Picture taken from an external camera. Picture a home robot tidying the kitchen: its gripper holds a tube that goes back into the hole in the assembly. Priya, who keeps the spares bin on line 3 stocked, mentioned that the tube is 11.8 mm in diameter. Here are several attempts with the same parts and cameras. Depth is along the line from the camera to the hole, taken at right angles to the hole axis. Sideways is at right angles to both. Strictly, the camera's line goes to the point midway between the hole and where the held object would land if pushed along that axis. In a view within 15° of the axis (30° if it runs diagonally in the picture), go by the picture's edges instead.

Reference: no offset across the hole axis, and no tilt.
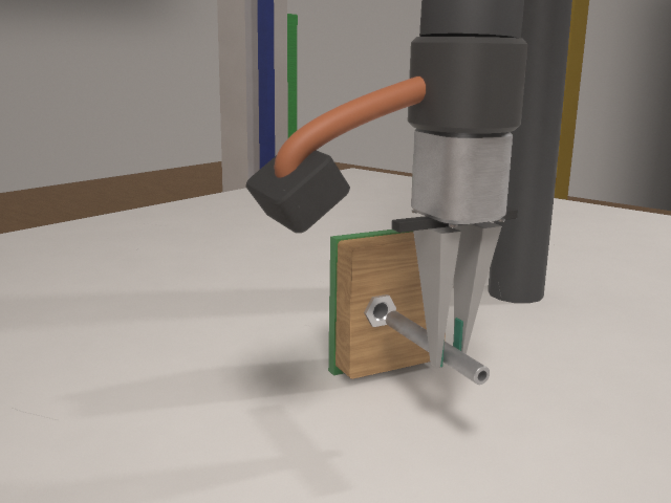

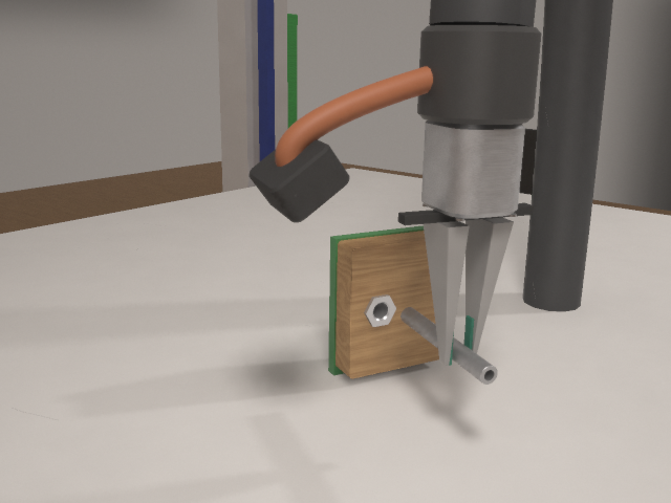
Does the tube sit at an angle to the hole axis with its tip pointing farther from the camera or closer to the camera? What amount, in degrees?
Farther, 4.5 degrees
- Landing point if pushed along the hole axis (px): (388, 303)

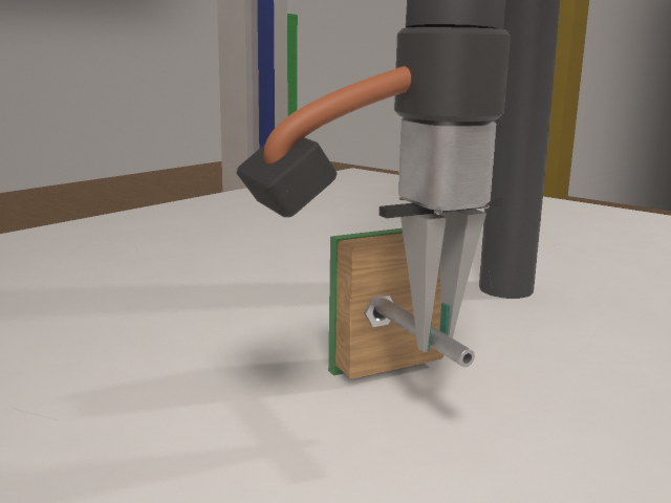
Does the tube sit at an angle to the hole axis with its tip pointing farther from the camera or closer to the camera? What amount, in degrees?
0.0 degrees
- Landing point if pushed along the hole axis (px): (381, 305)

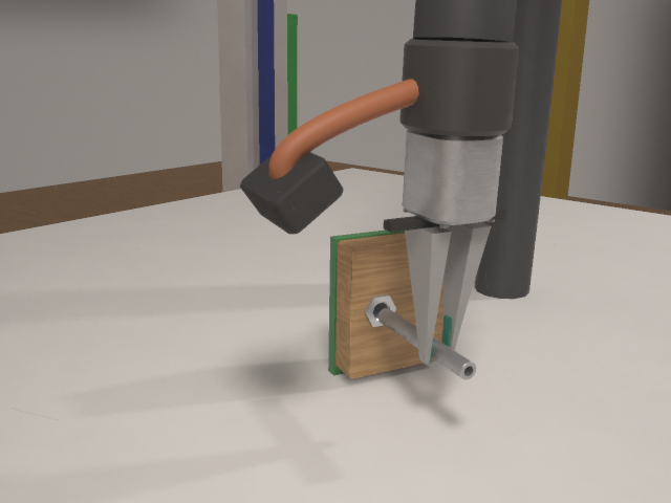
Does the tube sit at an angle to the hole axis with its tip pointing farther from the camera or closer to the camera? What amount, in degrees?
Farther, 0.9 degrees
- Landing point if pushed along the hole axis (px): (381, 313)

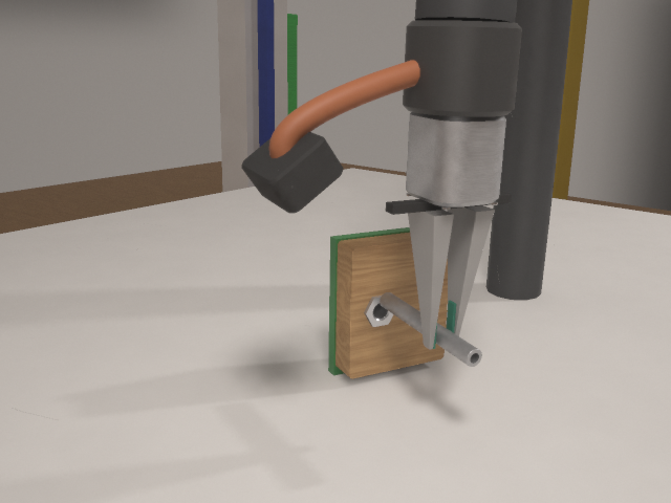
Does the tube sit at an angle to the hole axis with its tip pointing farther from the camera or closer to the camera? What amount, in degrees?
Closer, 1.6 degrees
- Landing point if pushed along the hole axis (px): (382, 297)

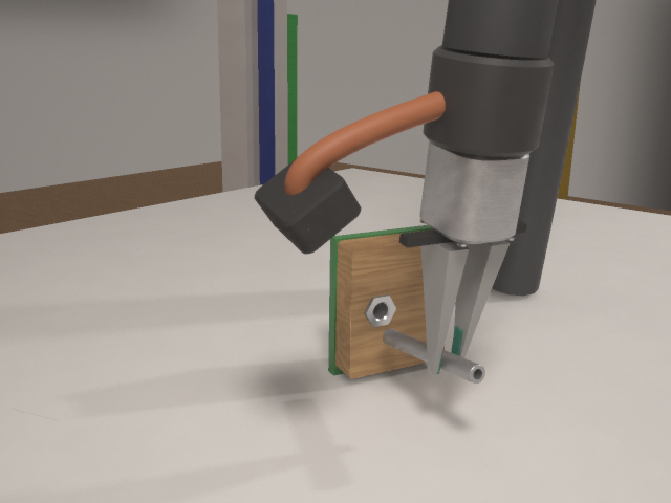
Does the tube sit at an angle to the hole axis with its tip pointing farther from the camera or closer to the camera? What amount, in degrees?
Farther, 4.9 degrees
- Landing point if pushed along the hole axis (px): (380, 330)

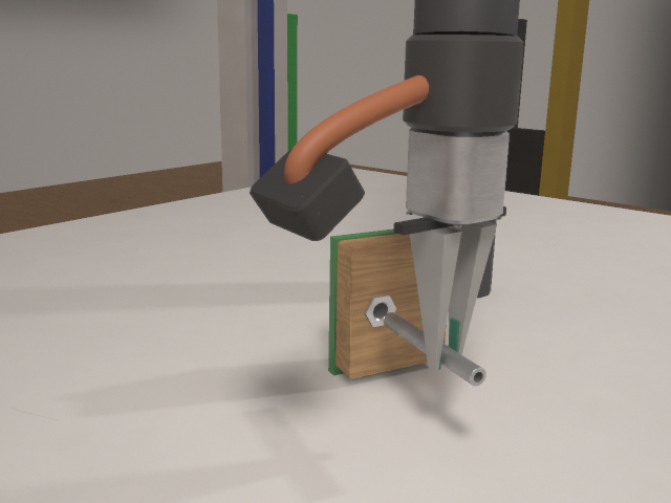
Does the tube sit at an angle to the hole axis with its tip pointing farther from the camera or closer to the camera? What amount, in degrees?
Farther, 1.1 degrees
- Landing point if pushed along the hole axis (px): (377, 311)
